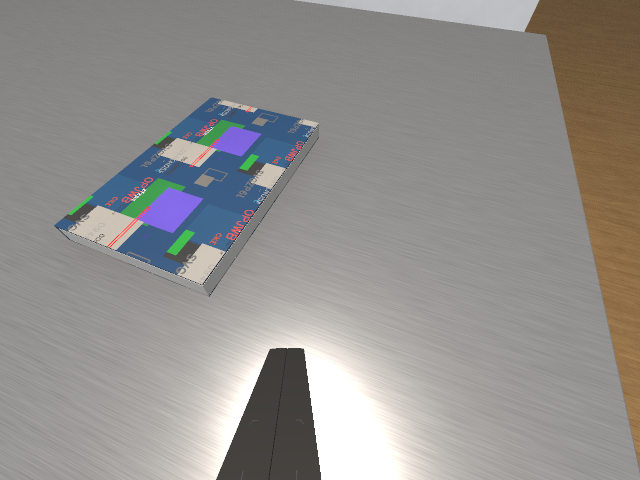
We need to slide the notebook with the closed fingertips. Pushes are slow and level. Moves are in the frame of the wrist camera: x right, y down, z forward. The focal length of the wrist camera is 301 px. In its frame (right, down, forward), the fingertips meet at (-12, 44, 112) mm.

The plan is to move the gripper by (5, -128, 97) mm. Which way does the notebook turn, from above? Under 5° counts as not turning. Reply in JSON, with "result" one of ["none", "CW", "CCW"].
{"result": "CCW"}
